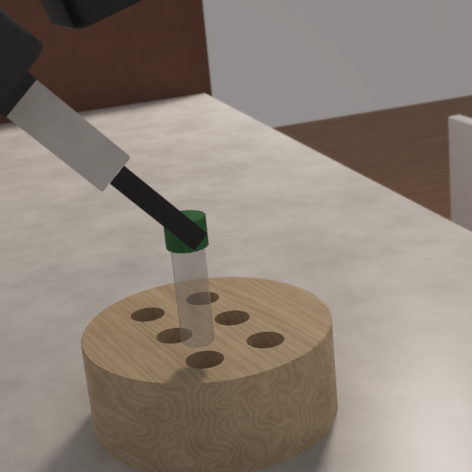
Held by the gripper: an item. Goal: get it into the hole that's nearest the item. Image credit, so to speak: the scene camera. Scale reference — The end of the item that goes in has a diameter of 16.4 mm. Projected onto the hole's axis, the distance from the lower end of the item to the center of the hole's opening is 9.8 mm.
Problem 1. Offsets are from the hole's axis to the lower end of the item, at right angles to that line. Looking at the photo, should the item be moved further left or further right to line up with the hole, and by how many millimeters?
Further right, 2.2 mm

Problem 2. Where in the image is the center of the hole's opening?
[204, 359]

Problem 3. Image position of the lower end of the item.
[198, 340]

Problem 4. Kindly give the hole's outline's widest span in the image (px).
39 px

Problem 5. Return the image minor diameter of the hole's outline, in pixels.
18 px

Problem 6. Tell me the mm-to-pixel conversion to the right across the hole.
2.0

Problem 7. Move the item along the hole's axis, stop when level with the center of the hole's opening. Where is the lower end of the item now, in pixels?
[200, 358]

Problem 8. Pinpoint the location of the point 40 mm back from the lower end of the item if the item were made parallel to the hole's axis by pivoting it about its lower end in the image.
[189, 264]

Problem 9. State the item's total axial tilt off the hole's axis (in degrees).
0 deg
